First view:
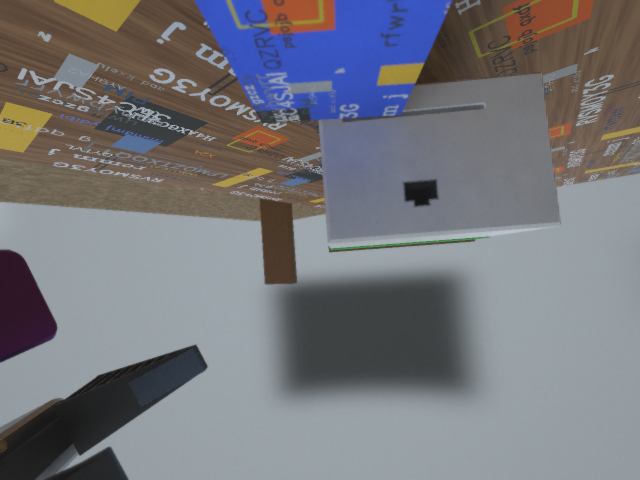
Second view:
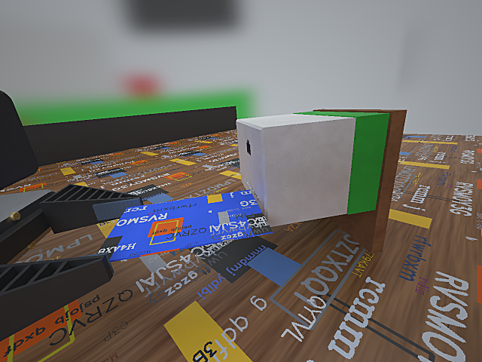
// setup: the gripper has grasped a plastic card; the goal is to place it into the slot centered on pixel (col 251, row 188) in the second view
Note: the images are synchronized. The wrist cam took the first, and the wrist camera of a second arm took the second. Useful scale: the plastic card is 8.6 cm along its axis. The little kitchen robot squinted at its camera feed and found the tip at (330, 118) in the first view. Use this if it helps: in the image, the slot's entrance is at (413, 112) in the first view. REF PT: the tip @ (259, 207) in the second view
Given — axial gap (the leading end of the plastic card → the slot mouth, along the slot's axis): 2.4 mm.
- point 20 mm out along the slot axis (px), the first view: (428, 83)
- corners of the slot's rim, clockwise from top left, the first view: (344, 117), (482, 103), (483, 107), (345, 121)
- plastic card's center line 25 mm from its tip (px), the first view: (329, 80)
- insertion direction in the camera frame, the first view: [0.05, 0.06, 1.00]
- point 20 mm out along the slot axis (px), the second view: (225, 192)
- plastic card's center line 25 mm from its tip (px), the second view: (219, 213)
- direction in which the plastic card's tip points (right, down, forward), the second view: [0.98, -0.14, 0.14]
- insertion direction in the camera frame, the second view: [0.98, -0.14, 0.14]
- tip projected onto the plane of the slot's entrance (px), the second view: (262, 206)
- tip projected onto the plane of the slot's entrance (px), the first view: (330, 121)
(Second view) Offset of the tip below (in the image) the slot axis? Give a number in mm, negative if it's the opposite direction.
13.4
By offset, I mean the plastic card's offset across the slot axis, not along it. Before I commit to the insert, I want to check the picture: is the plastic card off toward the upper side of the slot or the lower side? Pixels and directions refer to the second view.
It's off toward the lower side in the picture.
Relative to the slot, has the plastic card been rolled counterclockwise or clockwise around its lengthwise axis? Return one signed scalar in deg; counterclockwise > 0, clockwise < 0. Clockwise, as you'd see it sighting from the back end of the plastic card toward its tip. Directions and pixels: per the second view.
-2
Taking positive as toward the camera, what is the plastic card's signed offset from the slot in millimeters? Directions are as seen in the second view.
+29.4 mm
